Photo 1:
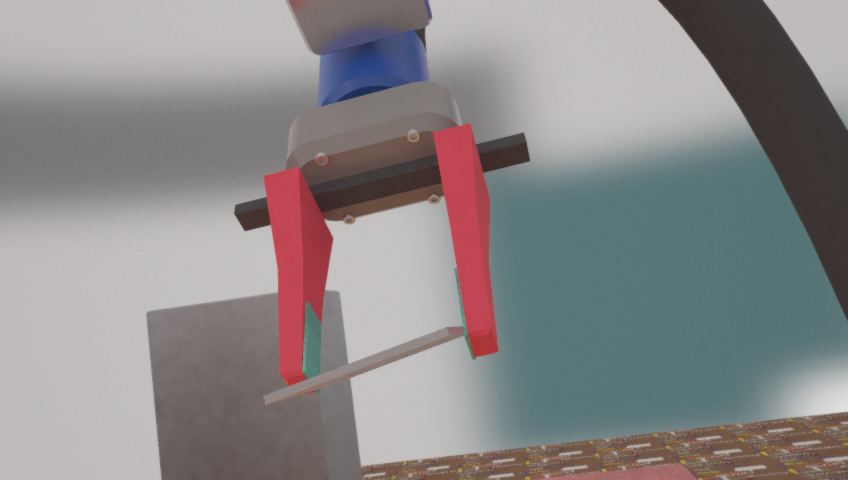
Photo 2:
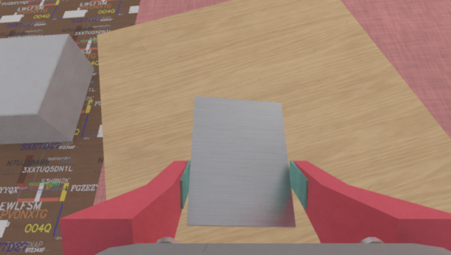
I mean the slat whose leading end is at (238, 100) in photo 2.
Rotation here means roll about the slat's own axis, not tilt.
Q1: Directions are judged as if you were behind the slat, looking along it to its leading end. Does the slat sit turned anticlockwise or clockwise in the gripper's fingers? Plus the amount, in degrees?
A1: Clockwise, 8.0°

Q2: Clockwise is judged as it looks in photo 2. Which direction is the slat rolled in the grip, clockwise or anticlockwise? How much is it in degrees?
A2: Clockwise, 8.0°

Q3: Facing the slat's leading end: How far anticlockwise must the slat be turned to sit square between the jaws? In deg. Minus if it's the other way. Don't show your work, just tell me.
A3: -8.0

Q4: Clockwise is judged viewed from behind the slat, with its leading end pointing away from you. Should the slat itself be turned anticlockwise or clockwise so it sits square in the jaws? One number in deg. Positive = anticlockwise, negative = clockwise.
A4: 8.0
